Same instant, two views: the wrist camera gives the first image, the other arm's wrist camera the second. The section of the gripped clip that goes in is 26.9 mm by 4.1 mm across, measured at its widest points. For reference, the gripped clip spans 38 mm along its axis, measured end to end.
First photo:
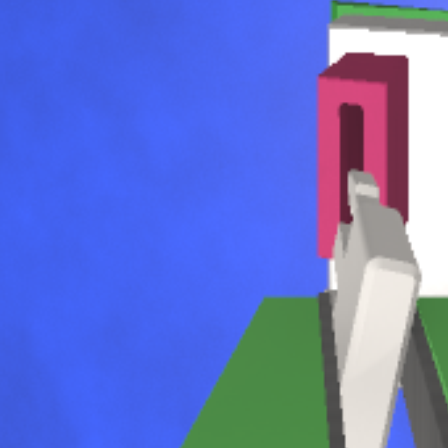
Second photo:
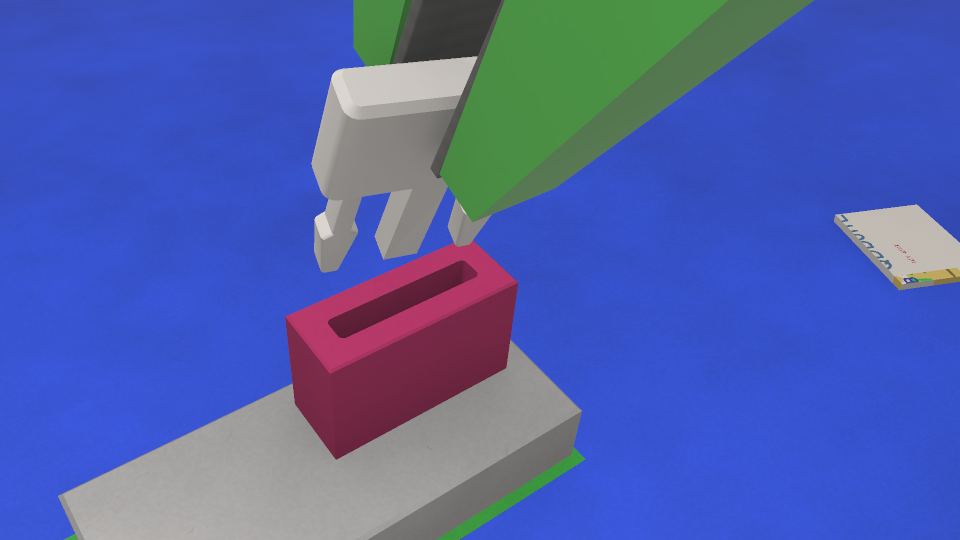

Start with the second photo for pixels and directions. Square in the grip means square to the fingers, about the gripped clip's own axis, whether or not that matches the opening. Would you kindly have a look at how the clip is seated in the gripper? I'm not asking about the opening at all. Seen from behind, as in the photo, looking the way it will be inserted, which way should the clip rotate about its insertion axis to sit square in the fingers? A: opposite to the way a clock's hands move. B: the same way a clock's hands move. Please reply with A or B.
A
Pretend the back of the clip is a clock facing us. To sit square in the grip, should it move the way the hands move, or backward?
It should move backward, 12°.
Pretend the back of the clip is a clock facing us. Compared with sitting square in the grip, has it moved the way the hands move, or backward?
It has moved the way the hands move, 12°.
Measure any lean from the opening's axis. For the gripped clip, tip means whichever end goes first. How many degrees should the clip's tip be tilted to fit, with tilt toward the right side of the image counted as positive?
12°
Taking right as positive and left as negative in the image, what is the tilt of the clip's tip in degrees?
-12°
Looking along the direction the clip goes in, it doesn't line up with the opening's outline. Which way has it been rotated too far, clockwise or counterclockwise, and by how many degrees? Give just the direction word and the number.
clockwise 12
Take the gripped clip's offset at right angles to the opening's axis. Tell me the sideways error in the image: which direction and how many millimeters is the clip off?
Left, 2 mm
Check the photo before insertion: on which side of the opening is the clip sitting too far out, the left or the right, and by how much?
The left, 2 mm
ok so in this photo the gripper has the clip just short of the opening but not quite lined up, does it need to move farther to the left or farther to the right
farther to the right
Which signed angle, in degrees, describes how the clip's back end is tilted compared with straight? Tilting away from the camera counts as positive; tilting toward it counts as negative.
-17°
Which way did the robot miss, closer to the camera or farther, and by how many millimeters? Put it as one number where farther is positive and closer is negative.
-6 mm
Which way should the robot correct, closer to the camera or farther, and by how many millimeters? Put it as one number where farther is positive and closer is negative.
+6 mm
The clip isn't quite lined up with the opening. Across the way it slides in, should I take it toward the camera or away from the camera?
away
